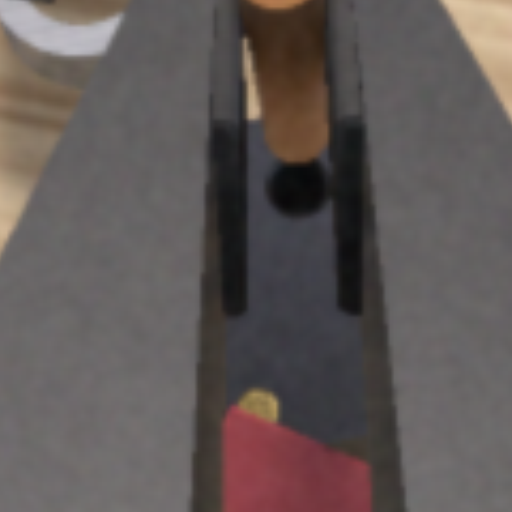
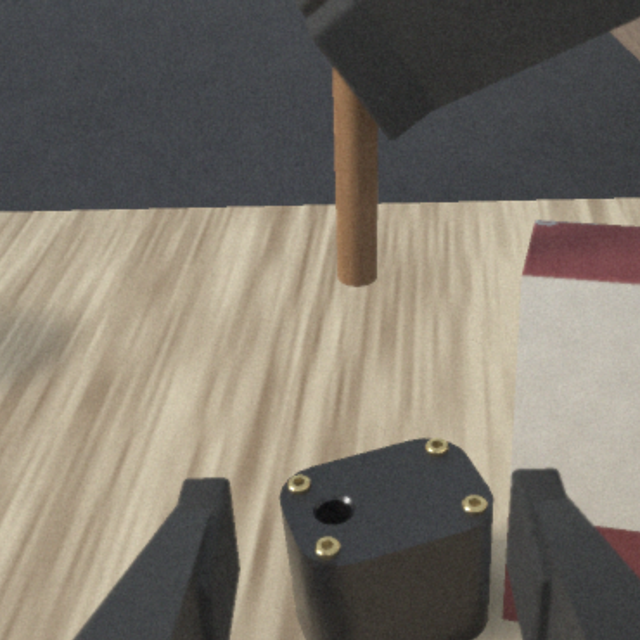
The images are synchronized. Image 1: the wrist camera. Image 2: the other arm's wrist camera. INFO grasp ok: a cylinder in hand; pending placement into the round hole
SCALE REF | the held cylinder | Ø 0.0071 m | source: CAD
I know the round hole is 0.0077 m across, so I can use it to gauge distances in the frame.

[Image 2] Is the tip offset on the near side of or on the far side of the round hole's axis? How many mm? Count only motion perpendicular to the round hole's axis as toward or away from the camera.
1 mm to the far side
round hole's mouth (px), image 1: [298, 185]
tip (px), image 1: [297, 129]
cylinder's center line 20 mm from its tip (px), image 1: [291, 81]
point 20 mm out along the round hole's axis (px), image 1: [297, 146]
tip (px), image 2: [357, 276]
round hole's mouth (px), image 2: [334, 509]
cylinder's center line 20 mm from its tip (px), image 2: [356, 172]
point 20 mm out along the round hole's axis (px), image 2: [327, 438]
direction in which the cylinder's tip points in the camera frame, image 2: [0.01, 0.77, 0.64]
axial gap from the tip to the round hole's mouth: 56 mm
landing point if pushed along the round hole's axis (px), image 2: [372, 504]
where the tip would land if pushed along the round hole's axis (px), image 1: [298, 246]
